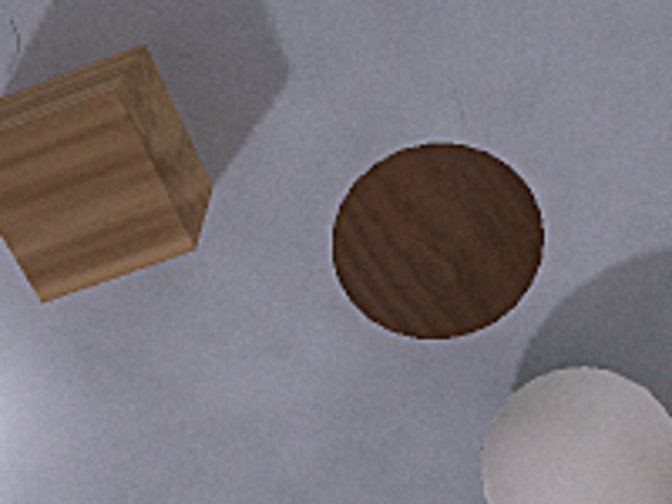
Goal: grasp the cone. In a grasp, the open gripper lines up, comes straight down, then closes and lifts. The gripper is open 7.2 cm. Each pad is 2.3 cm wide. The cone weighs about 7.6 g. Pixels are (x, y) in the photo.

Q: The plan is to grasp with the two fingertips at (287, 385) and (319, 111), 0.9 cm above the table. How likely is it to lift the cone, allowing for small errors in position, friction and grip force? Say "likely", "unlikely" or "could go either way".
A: unlikely
